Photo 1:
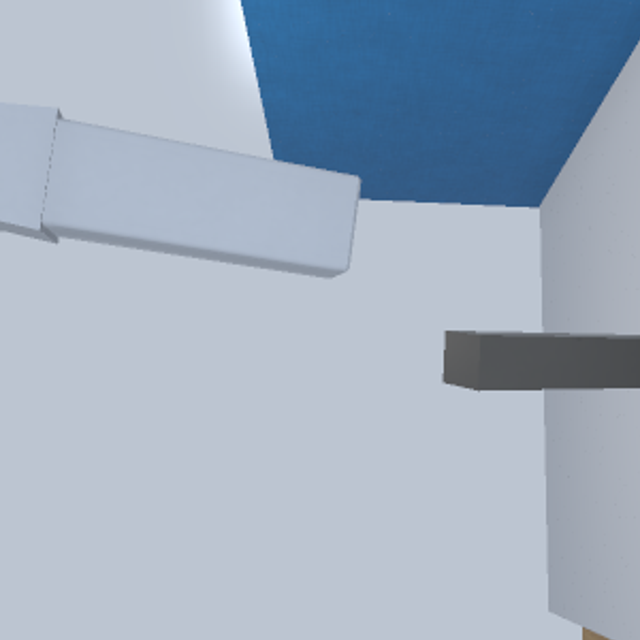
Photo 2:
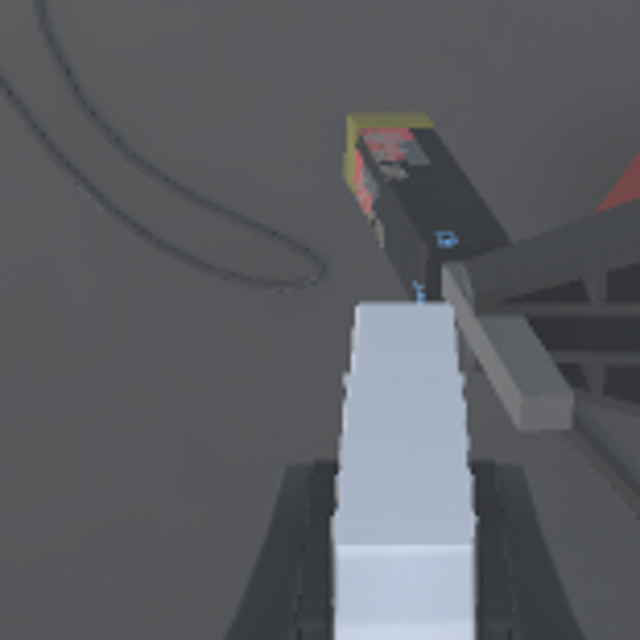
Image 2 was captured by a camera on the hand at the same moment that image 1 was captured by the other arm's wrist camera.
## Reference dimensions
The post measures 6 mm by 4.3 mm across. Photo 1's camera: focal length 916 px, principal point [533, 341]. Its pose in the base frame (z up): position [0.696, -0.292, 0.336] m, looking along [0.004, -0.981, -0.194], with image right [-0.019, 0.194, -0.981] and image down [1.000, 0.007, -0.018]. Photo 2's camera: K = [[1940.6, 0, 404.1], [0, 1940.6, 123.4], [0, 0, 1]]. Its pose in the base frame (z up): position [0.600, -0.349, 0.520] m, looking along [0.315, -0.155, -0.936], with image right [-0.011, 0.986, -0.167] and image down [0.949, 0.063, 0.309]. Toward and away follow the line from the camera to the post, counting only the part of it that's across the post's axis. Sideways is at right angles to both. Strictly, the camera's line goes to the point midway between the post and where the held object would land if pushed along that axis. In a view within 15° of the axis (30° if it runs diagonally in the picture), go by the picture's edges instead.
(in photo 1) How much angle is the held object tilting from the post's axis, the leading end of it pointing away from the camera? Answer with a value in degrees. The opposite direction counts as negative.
-12.1

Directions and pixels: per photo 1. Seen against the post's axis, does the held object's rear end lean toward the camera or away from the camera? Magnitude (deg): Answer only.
Away, 12.1°

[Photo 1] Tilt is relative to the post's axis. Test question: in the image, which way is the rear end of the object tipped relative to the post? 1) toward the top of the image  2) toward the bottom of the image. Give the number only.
1

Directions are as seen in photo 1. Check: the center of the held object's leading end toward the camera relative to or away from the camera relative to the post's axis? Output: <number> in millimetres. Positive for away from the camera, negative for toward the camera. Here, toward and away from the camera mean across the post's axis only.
17.4

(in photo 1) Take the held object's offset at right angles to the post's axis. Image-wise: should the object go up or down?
Down

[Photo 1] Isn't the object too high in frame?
Yes

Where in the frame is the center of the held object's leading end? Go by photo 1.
[346, 230]

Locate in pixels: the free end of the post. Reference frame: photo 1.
[461, 359]

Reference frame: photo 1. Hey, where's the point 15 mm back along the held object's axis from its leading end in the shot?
[174, 200]

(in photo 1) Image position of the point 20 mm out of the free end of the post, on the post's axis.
[198, 358]

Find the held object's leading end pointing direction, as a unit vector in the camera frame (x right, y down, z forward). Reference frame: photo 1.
[0.93, 0.13, 0.35]

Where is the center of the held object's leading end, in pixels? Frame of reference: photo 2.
[404, 342]

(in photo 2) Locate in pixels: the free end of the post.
[546, 412]

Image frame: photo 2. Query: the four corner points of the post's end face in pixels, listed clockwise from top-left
[522, 395], [574, 394], [570, 429], [518, 431]

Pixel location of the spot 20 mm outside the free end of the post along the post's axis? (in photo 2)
[600, 501]

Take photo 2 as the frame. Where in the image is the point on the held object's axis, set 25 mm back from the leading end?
[404, 426]

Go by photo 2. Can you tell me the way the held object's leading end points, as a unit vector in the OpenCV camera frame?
[0.00, -0.20, 0.98]

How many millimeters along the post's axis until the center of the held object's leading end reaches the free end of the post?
3.3 mm

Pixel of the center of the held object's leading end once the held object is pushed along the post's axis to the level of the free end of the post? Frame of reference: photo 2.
[398, 329]

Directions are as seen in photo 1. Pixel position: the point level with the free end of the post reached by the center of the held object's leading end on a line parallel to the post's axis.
[379, 233]
